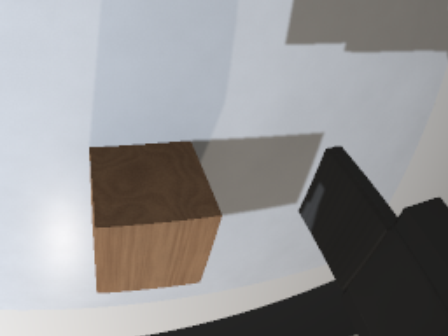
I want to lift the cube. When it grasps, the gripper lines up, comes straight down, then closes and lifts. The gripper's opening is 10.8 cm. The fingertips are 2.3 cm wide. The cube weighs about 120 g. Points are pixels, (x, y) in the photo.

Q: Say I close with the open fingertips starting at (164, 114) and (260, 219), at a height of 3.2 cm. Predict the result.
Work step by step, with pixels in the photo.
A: Way in: clear.
The fingers overlap it by 2.7 cm from their tips.
They meet a corner or a slope.
That's too steep for friction to hold.
Answer: It slips out as the fingers close.
